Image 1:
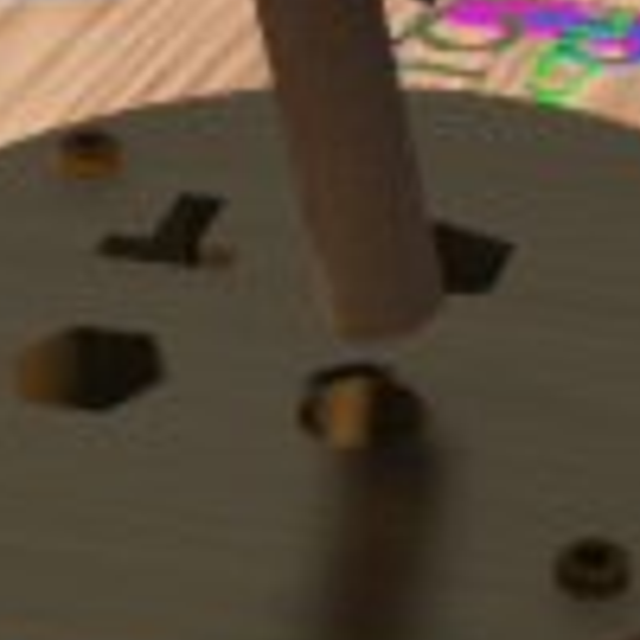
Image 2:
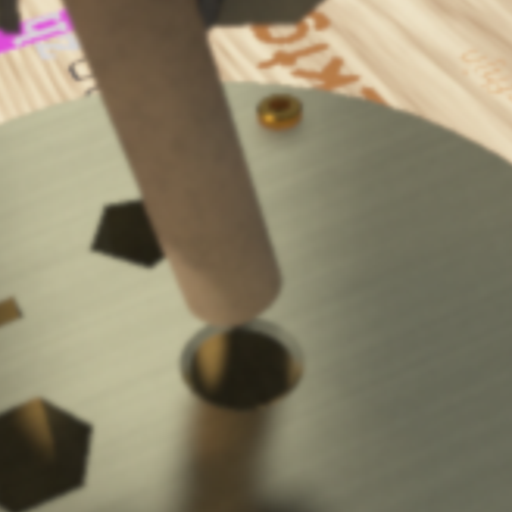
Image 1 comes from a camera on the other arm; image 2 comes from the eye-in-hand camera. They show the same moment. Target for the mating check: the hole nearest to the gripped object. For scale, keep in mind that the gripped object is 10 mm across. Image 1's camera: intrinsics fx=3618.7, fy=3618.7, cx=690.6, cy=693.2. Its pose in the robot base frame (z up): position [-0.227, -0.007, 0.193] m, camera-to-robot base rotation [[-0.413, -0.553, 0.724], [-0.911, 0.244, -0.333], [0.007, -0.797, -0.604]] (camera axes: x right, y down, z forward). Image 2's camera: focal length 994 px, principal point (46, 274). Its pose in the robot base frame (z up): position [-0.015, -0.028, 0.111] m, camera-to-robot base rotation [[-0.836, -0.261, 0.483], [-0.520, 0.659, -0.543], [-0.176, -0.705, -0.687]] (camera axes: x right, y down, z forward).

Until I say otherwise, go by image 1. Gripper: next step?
Tilt the gripped object's tail end 9 degrees right and 7 degrees toward the camera, pivoting on its leading end. Shift the gripped object 2.6 mm left and 2.8 mm toward the camera. Then slide it straight in.
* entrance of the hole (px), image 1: (361, 403)
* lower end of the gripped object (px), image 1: (388, 323)
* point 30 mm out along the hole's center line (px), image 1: (343, 79)
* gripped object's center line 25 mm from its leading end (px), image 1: (327, 40)
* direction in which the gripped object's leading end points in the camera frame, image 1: [0.15, 0.85, 0.51]
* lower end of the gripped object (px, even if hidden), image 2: (235, 295)
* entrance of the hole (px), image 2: (241, 362)
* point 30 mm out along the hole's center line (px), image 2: (226, 128)
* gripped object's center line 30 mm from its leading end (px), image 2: (150, 58)
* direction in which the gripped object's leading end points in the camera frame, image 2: [0.36, 0.67, 0.65]
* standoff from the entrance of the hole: 6.0 mm
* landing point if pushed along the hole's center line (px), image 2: (238, 334)
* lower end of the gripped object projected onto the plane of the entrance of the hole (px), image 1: (391, 384)
